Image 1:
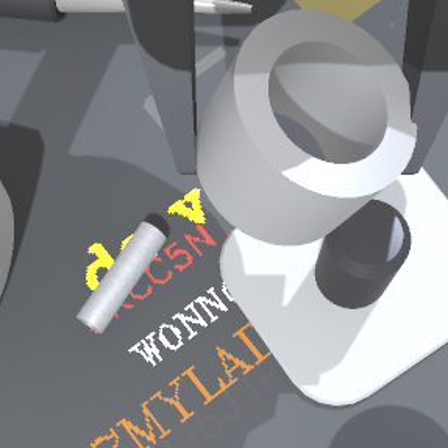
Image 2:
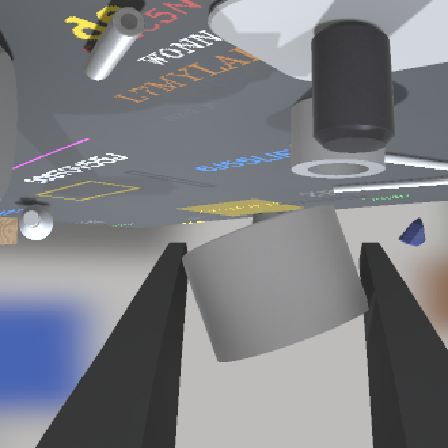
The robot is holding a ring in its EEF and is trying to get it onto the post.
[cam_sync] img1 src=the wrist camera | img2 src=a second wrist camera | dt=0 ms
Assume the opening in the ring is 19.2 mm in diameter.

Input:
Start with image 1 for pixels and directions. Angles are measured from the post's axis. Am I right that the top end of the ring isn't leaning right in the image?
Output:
No

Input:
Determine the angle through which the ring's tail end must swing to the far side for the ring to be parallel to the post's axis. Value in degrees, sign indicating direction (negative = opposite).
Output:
-7

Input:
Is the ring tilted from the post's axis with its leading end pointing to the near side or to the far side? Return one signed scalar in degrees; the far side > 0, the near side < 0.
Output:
-7
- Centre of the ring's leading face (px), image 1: (276, 164)
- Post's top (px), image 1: (370, 234)
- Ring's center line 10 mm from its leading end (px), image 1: (301, 134)
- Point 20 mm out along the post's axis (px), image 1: (393, 188)
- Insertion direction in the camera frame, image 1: [0.00, 0.19, 0.98]
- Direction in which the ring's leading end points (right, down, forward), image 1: [-0.34, 0.19, 0.92]
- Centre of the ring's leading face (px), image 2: (257, 232)
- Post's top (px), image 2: (354, 145)
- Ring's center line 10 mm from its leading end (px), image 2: (275, 283)
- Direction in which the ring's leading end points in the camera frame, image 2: [-0.34, -0.94, 0.06]
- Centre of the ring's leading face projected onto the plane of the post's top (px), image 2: (257, 137)
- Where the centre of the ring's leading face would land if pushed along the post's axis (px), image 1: (271, 207)

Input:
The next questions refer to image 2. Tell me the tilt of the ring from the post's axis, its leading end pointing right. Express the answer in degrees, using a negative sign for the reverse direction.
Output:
-20

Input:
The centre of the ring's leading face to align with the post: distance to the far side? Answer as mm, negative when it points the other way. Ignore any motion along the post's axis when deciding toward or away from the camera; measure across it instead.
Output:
6.7

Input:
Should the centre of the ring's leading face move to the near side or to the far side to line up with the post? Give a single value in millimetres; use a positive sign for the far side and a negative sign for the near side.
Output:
6.7
